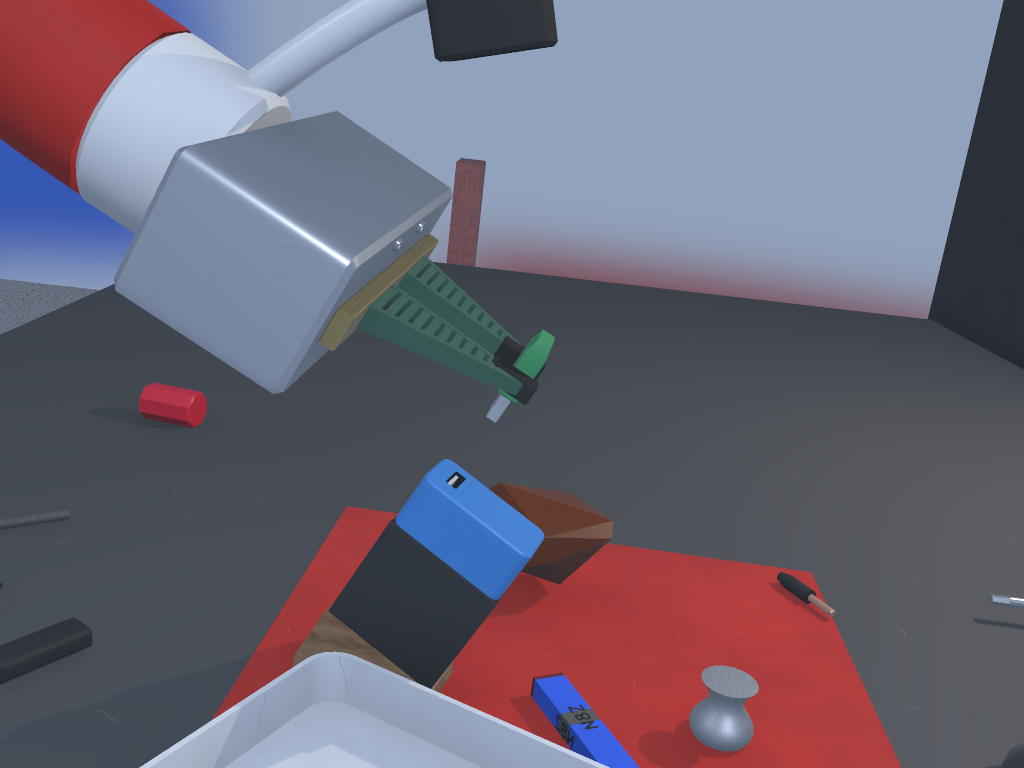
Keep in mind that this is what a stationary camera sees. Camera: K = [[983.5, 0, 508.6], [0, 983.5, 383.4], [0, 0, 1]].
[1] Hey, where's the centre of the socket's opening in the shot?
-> [456, 480]
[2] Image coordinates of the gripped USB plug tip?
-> [493, 414]
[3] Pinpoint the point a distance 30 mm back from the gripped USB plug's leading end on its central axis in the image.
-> [535, 355]
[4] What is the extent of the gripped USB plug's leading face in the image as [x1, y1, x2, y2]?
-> [485, 405, 500, 423]
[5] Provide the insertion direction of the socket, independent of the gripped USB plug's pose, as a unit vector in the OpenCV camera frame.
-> [-0.54, 0.76, 0.36]
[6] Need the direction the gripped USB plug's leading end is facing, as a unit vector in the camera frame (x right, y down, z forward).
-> [-0.54, 0.76, 0.36]
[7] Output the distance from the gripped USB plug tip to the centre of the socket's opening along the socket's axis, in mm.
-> 31.8 mm
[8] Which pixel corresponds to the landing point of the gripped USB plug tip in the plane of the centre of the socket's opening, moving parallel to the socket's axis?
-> [451, 474]
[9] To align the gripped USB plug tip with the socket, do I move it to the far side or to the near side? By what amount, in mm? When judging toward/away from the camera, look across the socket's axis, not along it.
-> Near side, 1.8 mm
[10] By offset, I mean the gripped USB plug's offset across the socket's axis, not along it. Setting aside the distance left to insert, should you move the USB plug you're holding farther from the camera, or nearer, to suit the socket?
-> Nearer
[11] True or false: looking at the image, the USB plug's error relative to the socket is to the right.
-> False
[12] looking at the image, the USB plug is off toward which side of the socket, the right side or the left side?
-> the left side
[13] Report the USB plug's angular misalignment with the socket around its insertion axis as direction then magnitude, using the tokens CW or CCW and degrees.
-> CCW 10
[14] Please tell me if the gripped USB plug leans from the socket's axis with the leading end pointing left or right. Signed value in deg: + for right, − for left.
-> 0
